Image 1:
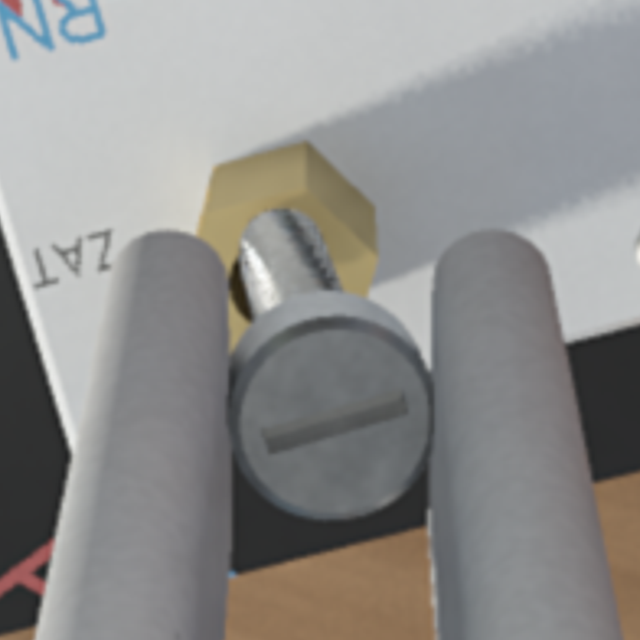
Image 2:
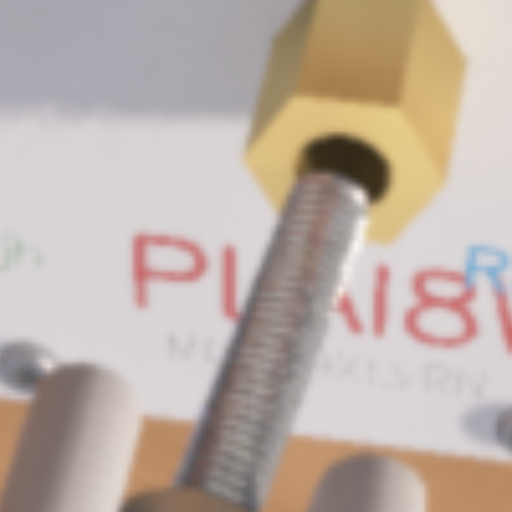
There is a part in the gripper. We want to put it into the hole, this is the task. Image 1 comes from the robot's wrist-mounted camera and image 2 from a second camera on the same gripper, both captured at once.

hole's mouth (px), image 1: [278, 284]
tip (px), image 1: [280, 247]
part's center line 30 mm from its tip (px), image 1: [319, 372]
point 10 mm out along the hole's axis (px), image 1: [275, 327]
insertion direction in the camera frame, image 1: [0.00, -0.19, 0.98]
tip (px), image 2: [329, 203]
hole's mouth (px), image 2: [343, 172]
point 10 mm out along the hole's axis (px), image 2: [322, 269]
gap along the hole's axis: 0.4 mm
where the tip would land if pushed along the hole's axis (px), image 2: [330, 199]
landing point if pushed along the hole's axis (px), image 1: [280, 246]
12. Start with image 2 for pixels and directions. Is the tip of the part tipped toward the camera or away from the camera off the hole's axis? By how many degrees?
toward, 1°
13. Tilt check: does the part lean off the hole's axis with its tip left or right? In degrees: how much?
right, 6°
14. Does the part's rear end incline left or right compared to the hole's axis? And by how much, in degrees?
left, 6°
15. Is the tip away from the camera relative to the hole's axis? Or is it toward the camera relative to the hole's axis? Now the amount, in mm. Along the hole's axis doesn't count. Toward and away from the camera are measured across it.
away, 2.7 mm
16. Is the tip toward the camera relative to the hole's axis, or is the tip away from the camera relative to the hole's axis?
away
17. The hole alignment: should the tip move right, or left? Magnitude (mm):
right, 0.5 mm
